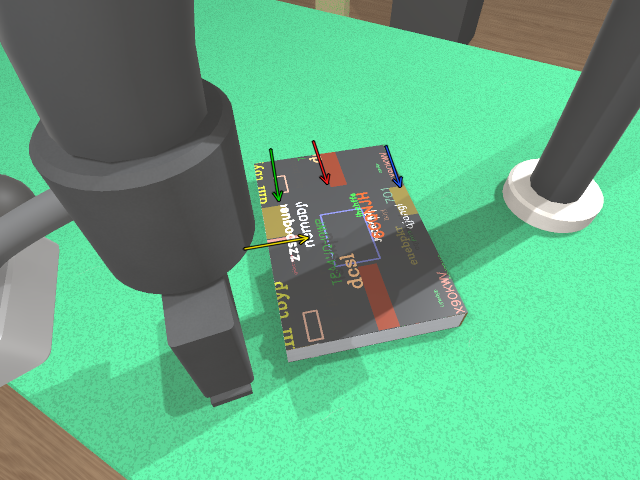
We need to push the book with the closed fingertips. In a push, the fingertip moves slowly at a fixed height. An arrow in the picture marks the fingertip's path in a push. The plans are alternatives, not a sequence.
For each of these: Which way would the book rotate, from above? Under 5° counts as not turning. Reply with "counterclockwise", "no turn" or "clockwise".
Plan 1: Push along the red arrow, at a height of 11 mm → no turn
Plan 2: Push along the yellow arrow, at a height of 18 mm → no turn
